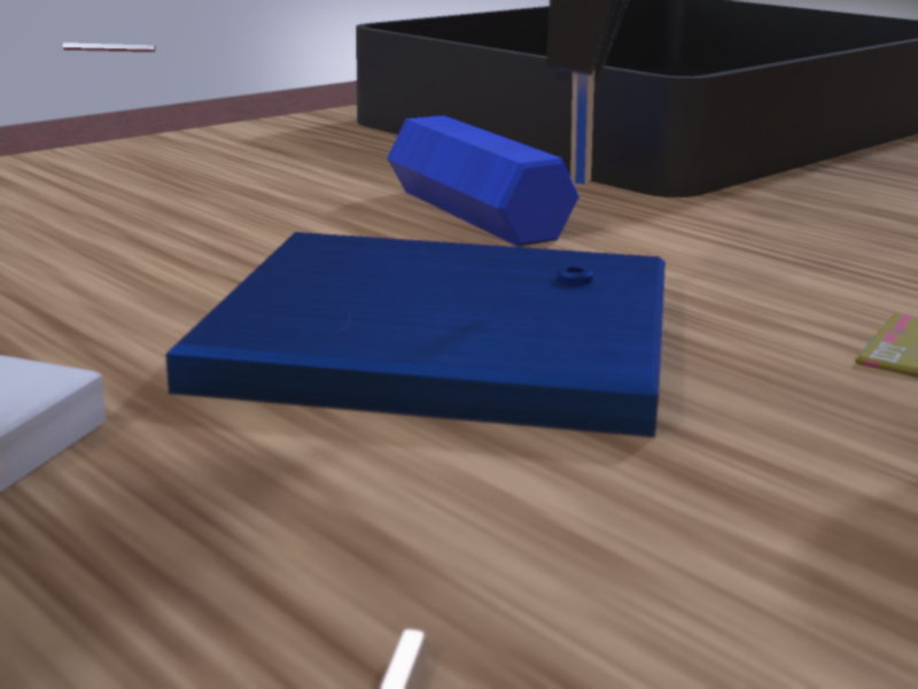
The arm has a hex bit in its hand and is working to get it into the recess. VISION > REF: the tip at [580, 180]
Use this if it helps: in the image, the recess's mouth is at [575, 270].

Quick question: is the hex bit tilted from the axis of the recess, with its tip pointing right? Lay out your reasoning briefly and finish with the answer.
Tip at [580, 180]
10 mm back along its center line: [582, 125]
If it were straight, that would be at [584, 117]
The difference has a component of 1.7 px left
At about 6.46 px/mm, that's 1.7 / 6.46 = 0.3 mm
Its tail end leans asin(0.3 / 10) = 2° that way, so its tip points right
Answer: yes
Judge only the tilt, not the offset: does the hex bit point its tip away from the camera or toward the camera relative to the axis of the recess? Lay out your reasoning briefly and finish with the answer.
If it were straight, the hex bit would be seen about 76° from end-on
It's seen about 58° from end-on
Its tail end leans 76 - 58 = 18° toward the camera, so its tip points away from the camera
Answer: away
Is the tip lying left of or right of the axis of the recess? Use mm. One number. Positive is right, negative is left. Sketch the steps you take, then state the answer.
Tip at [580, 180], recess at [575, 270]
Gap along the axis ≈ 15.0 mm
Pushed straight in, it lands at [575, 270]
Its miss has a component of 0.4 px right
Scale that way ≈ 6.12 px/mm
Offset = 0.4 / 6.12 = 0.1 mm
Answer: 0.1
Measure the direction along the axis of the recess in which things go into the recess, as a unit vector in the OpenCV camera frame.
[-0.02, 0.93, 0.37]
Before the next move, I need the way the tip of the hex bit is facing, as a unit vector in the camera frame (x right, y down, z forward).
[0.04, 0.77, 0.64]
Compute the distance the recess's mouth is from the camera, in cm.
20.2 cm
